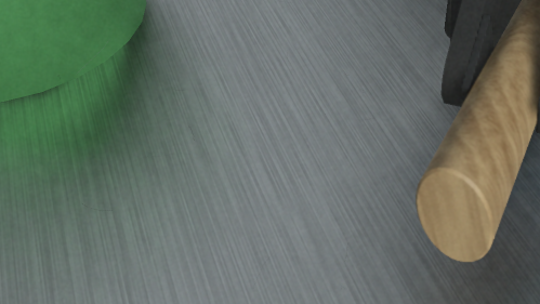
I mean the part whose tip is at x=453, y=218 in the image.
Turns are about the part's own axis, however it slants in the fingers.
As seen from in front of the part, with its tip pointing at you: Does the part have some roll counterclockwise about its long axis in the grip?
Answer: yes
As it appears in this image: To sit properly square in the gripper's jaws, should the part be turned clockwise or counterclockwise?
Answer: clockwise
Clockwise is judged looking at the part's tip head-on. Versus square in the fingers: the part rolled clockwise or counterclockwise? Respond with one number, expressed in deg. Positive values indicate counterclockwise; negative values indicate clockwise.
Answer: 17
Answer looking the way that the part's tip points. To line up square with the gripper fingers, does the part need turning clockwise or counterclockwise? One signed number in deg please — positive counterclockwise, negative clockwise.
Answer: 17
